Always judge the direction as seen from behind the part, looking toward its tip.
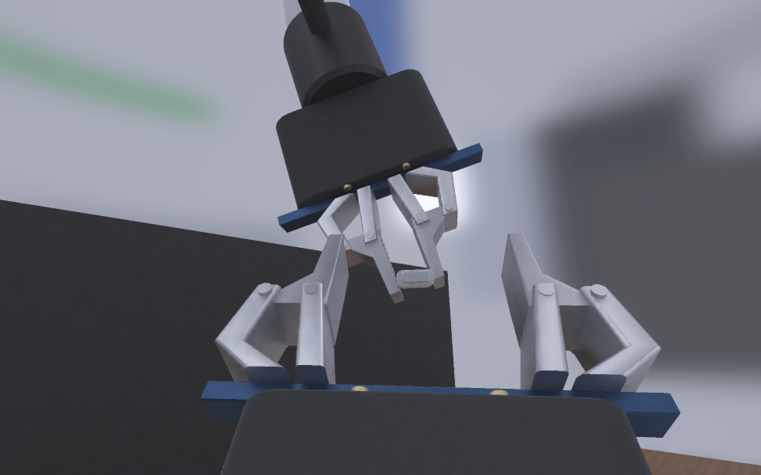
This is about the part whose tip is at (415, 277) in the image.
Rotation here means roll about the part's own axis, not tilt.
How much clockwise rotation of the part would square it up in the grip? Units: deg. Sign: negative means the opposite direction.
18
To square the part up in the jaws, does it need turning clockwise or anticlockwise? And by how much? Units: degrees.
Clockwise, 18°
